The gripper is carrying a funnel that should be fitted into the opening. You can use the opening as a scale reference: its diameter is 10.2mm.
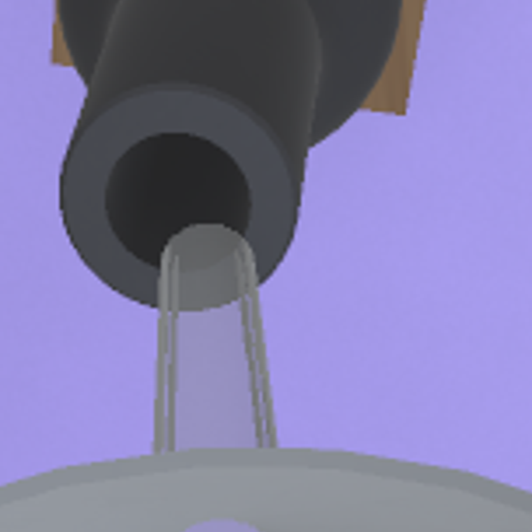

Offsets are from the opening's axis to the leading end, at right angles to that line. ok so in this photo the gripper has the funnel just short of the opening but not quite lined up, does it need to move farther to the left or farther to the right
farther to the left

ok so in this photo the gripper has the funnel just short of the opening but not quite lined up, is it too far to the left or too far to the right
too far to the right

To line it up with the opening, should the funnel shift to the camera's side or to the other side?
the camera's side

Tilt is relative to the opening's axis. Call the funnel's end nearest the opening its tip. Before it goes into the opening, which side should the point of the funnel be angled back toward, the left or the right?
It should be angled back toward the right.
